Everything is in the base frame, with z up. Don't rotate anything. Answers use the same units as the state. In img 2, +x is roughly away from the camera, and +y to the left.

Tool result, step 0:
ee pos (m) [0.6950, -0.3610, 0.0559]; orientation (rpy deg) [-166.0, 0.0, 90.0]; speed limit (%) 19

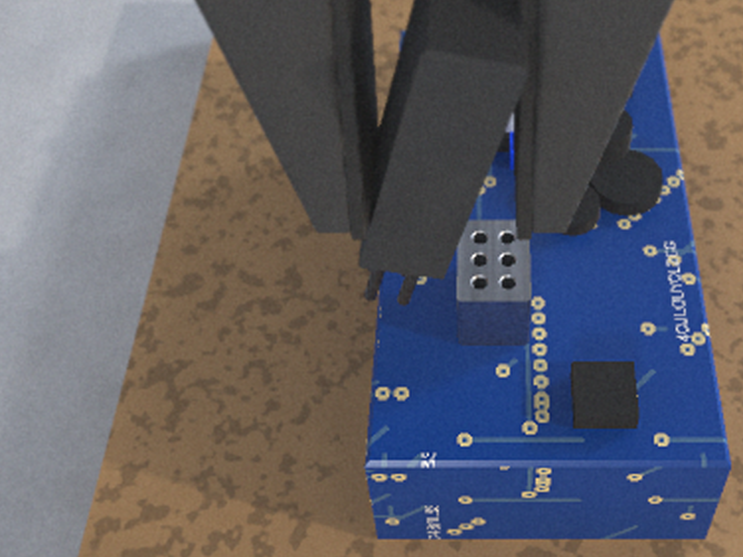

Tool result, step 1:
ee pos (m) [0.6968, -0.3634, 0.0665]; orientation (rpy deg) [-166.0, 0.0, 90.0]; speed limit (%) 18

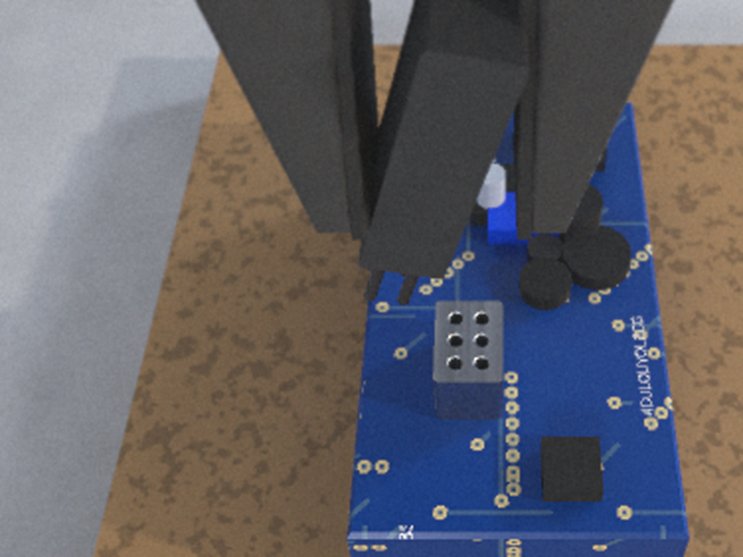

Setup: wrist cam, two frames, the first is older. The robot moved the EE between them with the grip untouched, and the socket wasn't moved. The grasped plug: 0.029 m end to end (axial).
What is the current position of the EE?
[0.6968, -0.3634, 0.0665]
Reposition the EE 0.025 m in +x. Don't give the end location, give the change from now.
[0.0250, 0.0000, 0.0000]
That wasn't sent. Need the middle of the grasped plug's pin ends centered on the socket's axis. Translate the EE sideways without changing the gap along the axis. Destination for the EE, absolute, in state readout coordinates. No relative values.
[0.7046, -0.3692, 0.0665]
